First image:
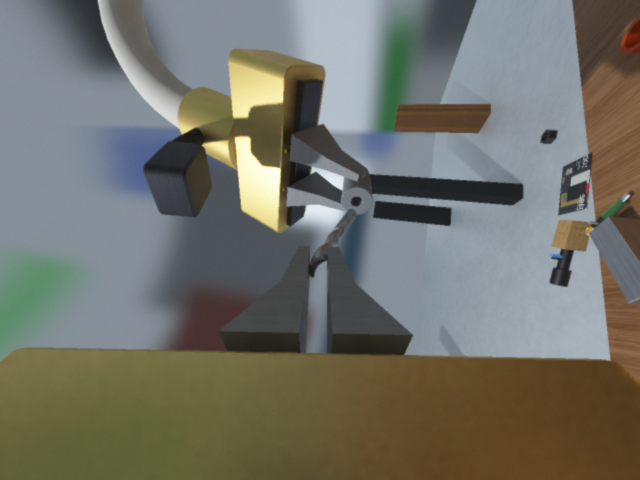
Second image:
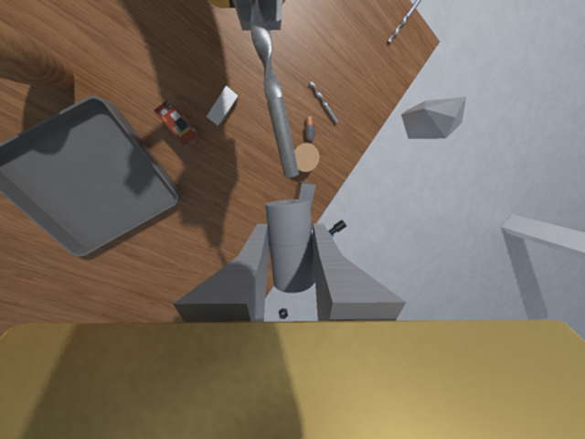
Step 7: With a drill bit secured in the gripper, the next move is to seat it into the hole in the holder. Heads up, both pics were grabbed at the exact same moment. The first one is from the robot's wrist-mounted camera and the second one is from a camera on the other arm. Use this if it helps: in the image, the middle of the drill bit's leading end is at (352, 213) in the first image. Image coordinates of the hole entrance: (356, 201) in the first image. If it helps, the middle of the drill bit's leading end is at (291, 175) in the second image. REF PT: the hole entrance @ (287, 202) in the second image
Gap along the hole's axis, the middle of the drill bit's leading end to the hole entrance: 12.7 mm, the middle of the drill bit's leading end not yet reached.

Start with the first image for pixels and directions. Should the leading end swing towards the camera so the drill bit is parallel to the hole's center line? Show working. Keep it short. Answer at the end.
Leading end at (352, 213)
50 mm back along its center line: (328, 246)
If it were straight, that would be at (350, 263)
The difference has a component of 14.2 px towards the camera
At about 1.46 px/mm, that's 14.2 / 1.46 = 9.7 mm
Its back end leans asin(9.7 / 50) = 11° that way, so its leading end points away from the camera
Final answer: Yes
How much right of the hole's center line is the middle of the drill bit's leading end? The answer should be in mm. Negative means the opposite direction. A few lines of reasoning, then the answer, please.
Leading end at (352, 213), hole at (356, 201)
Gap along the axis ≈ 12.7 mm
Pushed straight in, it lands at (352, 204)
Its miss has a component of 4.4 px left
Scale that way ≈ 1.39 px/mm
Offset = 4.4 / 1.39 = 3.2 mm
Final answer: -3.2
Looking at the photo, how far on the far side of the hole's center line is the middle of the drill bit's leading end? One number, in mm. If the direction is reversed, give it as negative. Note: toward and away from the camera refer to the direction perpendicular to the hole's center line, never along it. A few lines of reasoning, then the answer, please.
The first image: leading end at (352, 213), hole at (356, 201)
The second image: leading end at (291, 175), hole at (287, 202)
Let g be the gap along the axis, d the offset away from the first image's camera, and s the offset to the right in the first image
s ≈ -3.2 mm
In the first image it looks 8.1 mm out along the axis: 0.47 g + 0.88 d + 0.02 s = 8.1
In the second image it looks 12.3 mm out along the axis: 0.99 g + 0.03 d + 0.11 s = 12.3
Solving: g = 12.7 mm, d = 2.5 mm
Final answer: +2.5
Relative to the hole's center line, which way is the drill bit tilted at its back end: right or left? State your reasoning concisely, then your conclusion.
Leading end at (352, 213)
50 mm back along its center line: (328, 246)
If it were straight, that would be at (350, 263)
The difference has a component of 21.7 px left
At about 1.95 px/mm, that's 21.7 / 1.95 = 11.1 mm
Its back end leans asin(11.1 / 50) = 13° that way, so its leading end points right
Final answer: Left
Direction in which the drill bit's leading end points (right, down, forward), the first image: [0.36, -0.42, 0.83]
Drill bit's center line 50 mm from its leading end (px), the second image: (263, 47)
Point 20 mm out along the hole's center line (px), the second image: (284, 161)
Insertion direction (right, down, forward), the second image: [0.08, 0.98, 0.20]
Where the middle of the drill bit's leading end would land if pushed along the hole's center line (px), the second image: (293, 202)
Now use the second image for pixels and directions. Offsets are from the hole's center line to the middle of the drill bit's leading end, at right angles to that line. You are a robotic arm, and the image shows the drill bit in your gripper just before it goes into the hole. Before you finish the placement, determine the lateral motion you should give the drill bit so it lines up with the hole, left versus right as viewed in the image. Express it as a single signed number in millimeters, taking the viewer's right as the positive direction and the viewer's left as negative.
-3.1 mm
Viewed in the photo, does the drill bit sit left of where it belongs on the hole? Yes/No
No
